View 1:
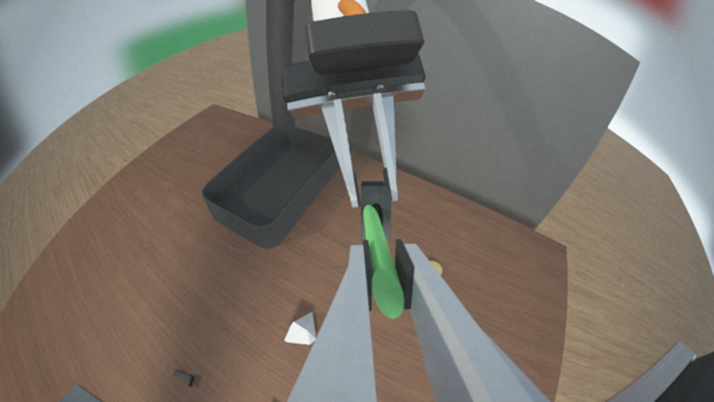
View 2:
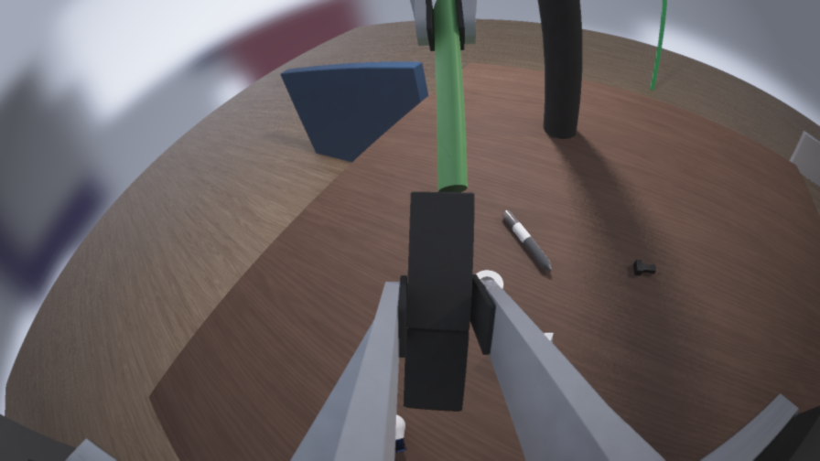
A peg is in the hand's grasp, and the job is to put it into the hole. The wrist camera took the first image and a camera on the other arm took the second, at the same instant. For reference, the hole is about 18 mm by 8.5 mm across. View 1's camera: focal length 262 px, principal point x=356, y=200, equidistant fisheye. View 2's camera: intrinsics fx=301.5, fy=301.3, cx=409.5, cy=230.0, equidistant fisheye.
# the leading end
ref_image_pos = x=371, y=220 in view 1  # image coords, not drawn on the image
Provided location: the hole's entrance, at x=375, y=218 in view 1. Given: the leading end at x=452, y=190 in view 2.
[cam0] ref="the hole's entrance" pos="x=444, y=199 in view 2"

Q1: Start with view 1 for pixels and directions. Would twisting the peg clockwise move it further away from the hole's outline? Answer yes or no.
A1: No
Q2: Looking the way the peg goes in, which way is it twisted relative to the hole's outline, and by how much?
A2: Counterclockwise, 17°
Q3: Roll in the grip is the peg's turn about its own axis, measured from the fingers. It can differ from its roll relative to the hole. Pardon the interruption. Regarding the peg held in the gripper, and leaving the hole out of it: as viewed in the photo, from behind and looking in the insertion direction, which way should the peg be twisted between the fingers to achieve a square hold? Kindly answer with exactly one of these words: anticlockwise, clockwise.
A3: clockwise
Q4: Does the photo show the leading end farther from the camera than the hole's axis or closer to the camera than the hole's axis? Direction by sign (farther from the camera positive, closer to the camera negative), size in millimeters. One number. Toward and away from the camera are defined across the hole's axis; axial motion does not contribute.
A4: 0
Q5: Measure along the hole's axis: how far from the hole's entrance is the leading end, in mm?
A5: 3 mm
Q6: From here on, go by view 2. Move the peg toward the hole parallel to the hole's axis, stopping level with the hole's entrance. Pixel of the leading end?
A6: x=451, y=199
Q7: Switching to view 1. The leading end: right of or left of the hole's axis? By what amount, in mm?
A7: left, 2 mm
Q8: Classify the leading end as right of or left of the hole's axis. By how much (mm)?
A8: left, 2 mm
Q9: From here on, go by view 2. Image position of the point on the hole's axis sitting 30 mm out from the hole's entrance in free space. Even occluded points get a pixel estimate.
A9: x=445, y=111
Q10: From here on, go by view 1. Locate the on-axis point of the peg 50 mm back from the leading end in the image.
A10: x=380, y=256
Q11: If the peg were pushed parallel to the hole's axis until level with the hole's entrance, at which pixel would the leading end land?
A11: x=371, y=218
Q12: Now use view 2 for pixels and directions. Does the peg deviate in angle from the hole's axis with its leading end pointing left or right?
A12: right
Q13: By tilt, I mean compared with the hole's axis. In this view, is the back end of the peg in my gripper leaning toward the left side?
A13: Yes
